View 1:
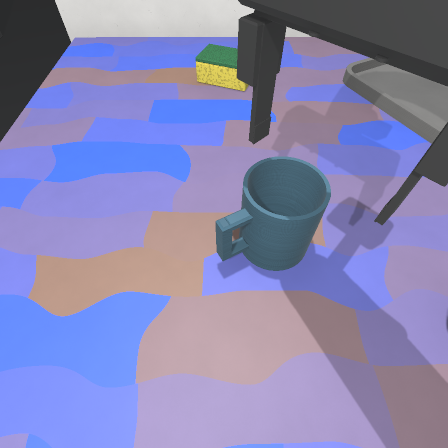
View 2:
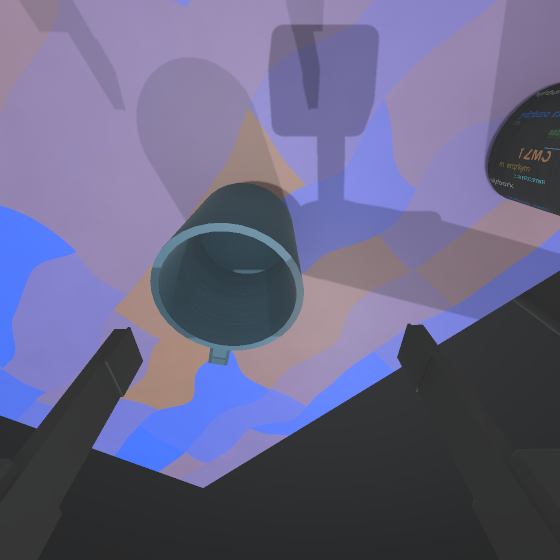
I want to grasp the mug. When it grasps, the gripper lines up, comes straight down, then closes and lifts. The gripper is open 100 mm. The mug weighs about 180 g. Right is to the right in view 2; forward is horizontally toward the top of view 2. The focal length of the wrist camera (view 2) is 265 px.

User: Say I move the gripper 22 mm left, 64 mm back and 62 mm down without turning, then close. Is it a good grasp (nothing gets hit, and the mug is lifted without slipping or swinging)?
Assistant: Yes

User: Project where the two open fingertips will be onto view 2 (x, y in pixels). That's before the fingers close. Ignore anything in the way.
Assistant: (170, 348) and (313, 346)

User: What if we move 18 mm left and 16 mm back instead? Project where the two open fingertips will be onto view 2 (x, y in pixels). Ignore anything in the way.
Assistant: (104, 374) and (349, 370)

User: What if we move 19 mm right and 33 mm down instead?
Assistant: (208, 295) and (413, 292)

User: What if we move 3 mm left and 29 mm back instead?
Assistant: (148, 393) and (379, 389)

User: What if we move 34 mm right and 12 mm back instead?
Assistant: (231, 366) and (478, 362)
